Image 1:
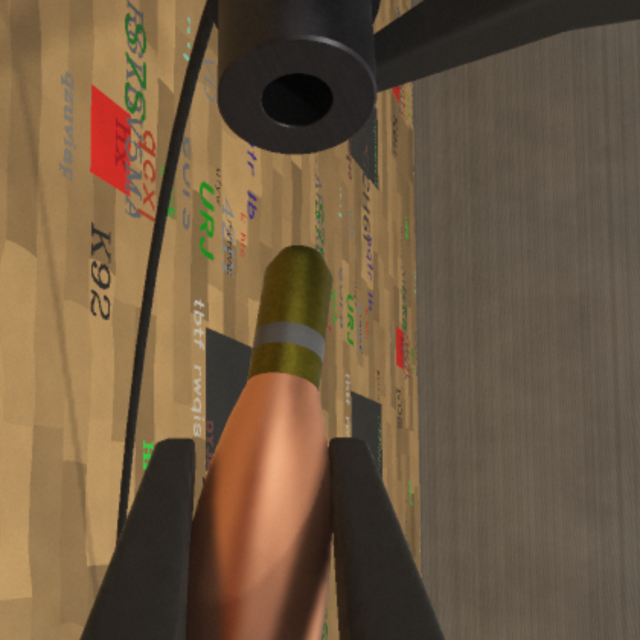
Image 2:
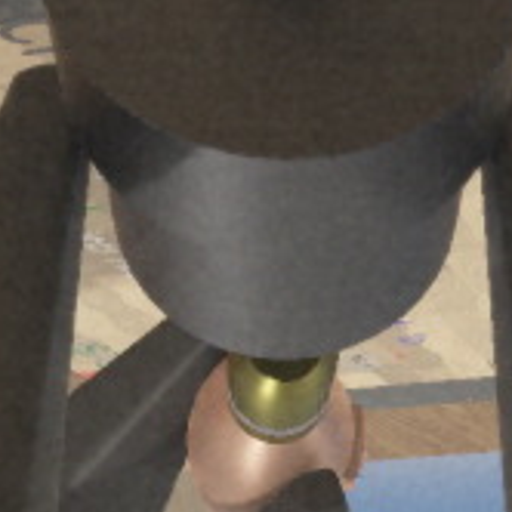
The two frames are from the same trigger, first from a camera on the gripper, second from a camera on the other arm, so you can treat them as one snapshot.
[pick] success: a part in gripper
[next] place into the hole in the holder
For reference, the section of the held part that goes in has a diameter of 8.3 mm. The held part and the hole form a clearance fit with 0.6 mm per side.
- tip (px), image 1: [301, 258]
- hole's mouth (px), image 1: [297, 101]
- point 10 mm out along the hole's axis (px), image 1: [298, 160]
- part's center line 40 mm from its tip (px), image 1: [255, 576]
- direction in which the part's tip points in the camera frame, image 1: [0.13, -0.91, 0.39]
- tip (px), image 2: [284, 344]
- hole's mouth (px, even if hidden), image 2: [285, 197]
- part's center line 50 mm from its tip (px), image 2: [267, 459]
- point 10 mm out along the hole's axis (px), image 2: [284, 262]
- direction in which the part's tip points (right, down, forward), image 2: [0.04, -0.37, -0.93]
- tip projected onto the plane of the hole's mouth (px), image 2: [286, 197]
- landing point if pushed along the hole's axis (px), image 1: [297, 102]
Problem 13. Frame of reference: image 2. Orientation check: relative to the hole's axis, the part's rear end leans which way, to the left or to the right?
left
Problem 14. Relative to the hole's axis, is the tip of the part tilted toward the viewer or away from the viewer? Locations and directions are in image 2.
toward
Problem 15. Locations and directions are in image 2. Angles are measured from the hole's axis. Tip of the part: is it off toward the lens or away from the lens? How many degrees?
Toward the lens, 8°
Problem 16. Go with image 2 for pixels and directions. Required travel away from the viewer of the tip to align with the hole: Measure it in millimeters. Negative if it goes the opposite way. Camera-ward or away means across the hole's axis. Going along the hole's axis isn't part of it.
0
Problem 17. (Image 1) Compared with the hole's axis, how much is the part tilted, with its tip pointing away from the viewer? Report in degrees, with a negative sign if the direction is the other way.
-1
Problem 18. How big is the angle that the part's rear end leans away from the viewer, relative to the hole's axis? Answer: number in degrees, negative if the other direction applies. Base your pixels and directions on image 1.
1
